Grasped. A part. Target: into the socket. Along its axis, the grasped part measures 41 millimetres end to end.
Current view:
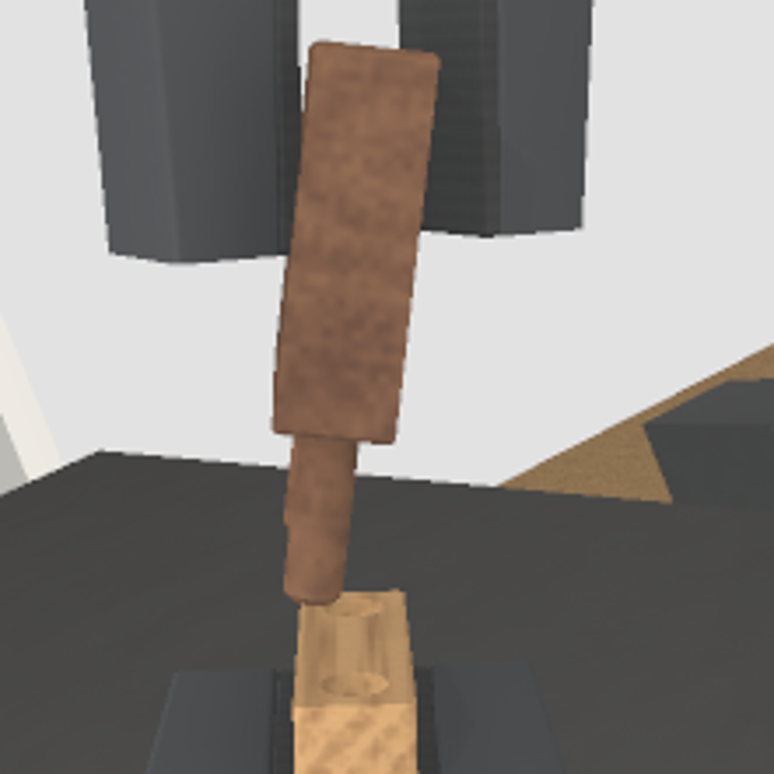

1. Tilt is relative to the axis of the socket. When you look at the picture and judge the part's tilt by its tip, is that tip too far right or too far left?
The tip is too far left.

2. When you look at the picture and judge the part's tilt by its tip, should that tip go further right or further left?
The tip should go further right.

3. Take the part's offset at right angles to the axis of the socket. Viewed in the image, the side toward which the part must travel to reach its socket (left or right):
Right

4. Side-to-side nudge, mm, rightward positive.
3.3 mm

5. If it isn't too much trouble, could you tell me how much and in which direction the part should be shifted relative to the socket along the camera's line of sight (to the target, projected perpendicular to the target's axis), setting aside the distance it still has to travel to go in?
1.6 mm away from the camera
